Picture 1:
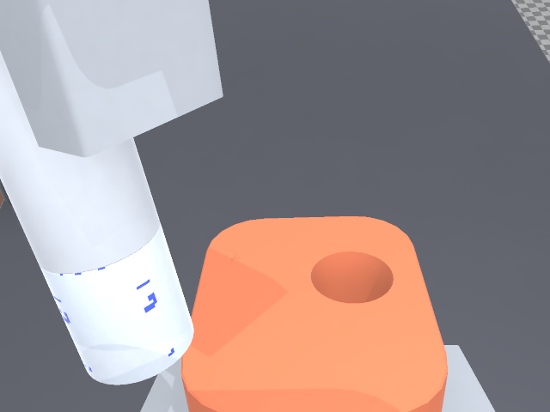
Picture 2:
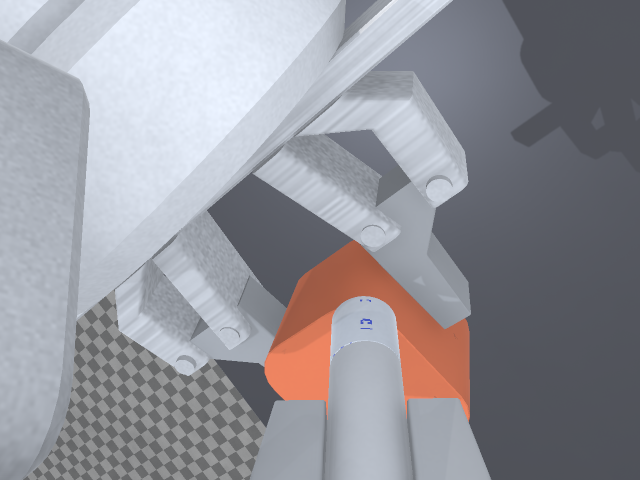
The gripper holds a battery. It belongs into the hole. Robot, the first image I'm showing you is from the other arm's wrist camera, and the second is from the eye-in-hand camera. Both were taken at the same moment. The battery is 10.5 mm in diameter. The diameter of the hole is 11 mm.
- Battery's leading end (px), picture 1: [141, 346]
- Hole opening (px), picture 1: [351, 275]
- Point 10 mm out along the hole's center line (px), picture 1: [353, 213]
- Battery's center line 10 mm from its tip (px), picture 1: [108, 259]
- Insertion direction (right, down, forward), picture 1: [0.06, 0.85, 0.52]
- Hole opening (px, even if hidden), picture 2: [355, 417]
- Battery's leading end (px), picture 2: [363, 321]
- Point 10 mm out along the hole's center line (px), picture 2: [347, 456]
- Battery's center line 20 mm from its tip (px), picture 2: [366, 406]
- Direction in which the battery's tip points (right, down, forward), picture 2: [0.04, -0.46, 0.89]
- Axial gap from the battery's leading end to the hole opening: 9 mm
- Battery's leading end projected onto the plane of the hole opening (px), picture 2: [370, 292]
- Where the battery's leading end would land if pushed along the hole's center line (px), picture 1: [156, 407]
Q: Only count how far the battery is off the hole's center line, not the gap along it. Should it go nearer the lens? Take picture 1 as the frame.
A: No
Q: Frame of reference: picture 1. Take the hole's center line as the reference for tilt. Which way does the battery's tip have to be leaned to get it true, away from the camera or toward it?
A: Away
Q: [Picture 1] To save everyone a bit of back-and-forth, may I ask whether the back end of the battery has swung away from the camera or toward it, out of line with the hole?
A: Away
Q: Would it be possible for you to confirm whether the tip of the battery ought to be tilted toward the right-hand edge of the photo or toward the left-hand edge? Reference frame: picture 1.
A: It ought to be tilted toward the left-hand edge.
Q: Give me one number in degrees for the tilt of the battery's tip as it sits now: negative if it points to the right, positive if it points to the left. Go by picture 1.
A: -7°
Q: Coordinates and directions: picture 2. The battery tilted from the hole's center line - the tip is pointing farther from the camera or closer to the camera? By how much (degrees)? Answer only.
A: 3° farther
